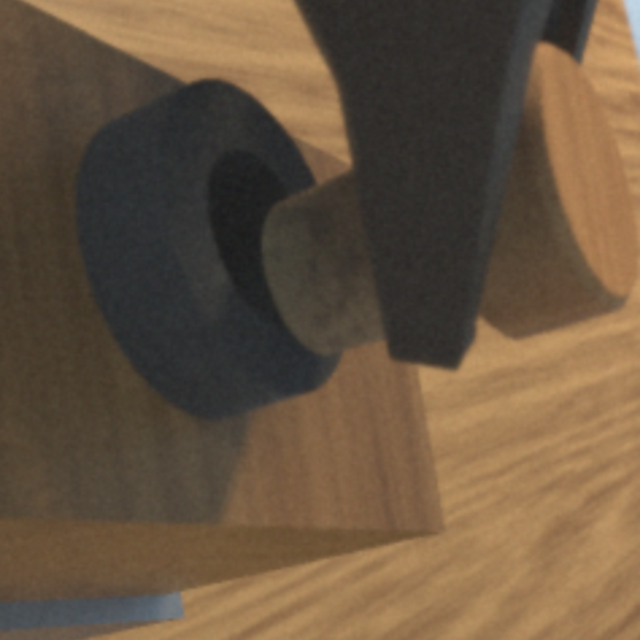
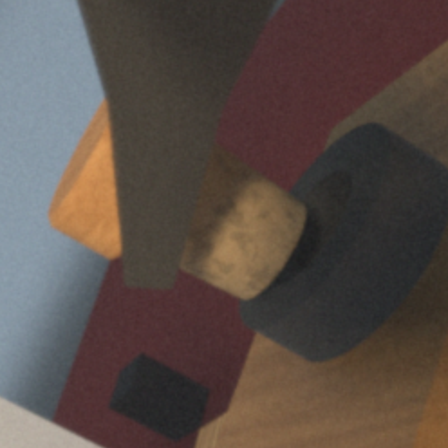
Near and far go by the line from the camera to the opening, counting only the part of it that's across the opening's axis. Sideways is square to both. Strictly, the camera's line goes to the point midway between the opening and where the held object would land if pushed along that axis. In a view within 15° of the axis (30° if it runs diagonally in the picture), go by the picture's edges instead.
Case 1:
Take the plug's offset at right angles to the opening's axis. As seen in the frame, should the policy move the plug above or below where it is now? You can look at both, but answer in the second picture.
Above
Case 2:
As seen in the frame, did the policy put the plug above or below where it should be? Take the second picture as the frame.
Below
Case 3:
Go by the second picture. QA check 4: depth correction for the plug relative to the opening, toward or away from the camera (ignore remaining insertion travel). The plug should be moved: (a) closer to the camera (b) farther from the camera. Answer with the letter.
a
